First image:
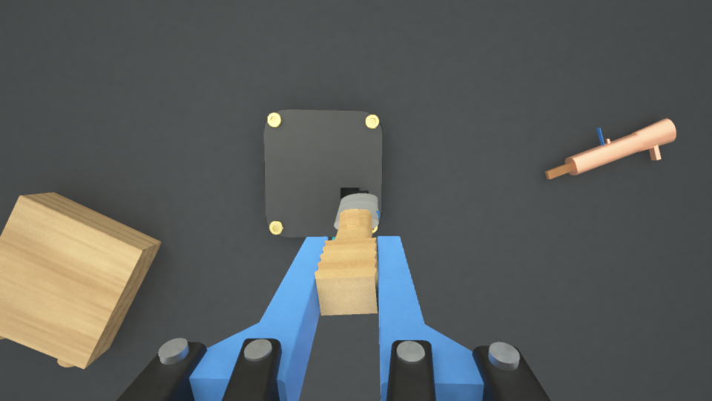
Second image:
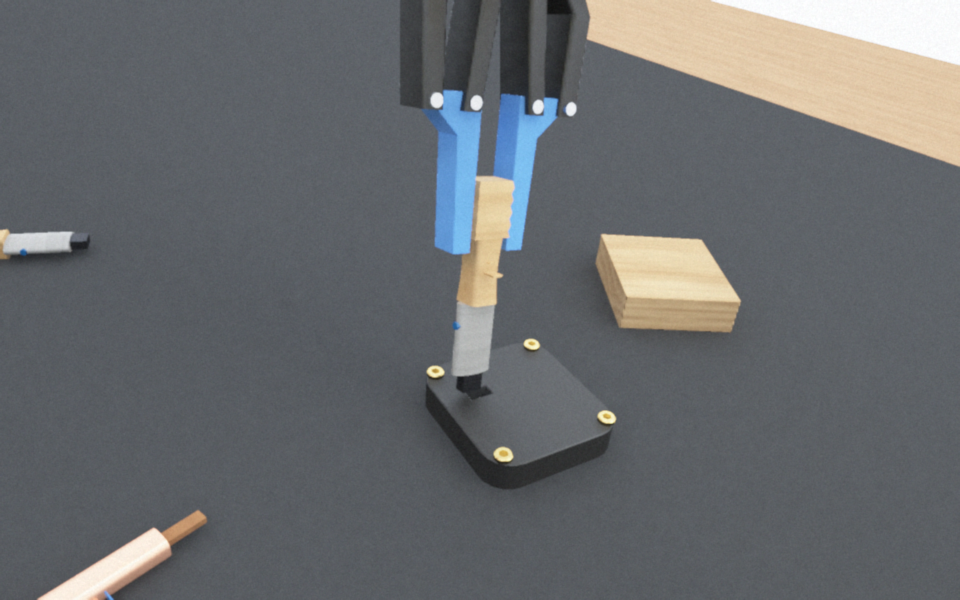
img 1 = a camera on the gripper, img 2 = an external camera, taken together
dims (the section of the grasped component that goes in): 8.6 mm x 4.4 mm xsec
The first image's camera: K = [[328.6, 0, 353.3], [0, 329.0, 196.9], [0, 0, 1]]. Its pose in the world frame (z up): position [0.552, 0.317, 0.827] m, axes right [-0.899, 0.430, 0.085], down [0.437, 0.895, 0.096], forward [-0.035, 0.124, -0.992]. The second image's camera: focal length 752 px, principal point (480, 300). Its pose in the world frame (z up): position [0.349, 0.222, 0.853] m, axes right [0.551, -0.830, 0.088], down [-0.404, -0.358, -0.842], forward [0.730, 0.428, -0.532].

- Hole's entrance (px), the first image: (350, 193)
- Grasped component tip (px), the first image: (359, 195)
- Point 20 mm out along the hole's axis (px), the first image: (353, 197)
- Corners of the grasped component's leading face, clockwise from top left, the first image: (351, 191), (368, 190), (368, 198), (351, 199)
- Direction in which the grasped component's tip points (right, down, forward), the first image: [0.06, -0.32, 0.95]
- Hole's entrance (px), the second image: (478, 392)
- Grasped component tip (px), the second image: (468, 389)
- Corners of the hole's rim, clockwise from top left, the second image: (464, 391), (485, 385), (492, 392), (471, 399)
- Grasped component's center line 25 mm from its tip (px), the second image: (474, 327)
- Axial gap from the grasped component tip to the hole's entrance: 2.5 mm
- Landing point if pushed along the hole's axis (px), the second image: (467, 394)
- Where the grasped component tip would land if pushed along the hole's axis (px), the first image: (359, 194)
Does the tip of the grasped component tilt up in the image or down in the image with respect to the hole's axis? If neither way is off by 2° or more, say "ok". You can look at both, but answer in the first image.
Up
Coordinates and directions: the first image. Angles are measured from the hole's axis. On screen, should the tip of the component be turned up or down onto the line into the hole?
down
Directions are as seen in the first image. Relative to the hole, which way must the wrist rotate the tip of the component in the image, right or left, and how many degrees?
Left, 8 degrees
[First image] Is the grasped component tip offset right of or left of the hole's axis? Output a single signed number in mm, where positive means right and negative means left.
+4.5
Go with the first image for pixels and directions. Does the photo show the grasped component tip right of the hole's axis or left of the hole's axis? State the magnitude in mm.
4.5 mm right
